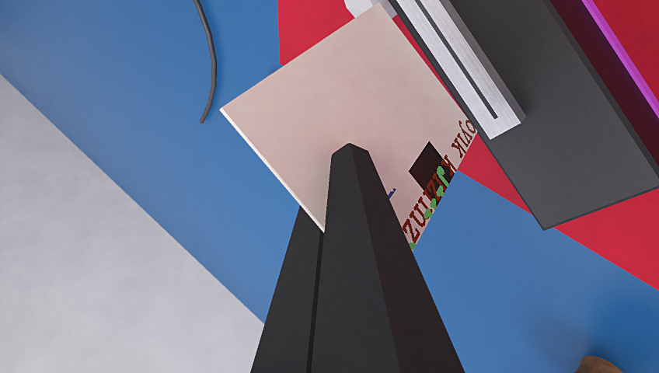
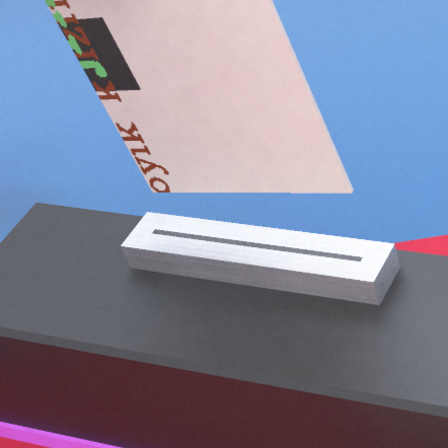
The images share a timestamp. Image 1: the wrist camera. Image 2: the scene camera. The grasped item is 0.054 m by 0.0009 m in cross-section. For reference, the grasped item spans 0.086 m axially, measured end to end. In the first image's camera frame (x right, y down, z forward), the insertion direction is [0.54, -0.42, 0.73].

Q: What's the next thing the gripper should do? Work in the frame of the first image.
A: Tilt the grasped item's tail end 6° left and 5° up in the image, pivoting on its tip. Move the grasped item 3.4 mm right and 3.1 mm up in the image. Then guide it straight in.
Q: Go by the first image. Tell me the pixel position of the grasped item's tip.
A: (428, 68)
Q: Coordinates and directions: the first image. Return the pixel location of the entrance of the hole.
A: (452, 52)
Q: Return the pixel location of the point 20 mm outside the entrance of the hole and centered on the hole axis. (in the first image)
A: (429, 67)
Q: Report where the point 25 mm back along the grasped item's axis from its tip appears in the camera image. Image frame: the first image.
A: (402, 97)
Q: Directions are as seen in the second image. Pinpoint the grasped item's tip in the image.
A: (249, 191)
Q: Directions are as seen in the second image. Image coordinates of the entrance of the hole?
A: (253, 244)
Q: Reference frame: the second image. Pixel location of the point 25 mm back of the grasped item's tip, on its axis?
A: (204, 102)
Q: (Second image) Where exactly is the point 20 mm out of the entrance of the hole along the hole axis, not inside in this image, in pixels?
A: (230, 176)
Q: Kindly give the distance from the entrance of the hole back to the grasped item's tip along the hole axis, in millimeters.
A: 12.0
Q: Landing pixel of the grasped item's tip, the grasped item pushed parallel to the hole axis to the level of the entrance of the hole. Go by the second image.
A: (262, 231)
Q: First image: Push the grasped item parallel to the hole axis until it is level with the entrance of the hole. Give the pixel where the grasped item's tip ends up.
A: (442, 60)
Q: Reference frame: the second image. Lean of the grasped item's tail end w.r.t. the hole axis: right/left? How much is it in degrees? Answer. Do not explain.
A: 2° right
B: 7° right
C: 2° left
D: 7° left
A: D
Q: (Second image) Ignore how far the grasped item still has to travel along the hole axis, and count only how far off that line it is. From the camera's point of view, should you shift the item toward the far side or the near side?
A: The near side
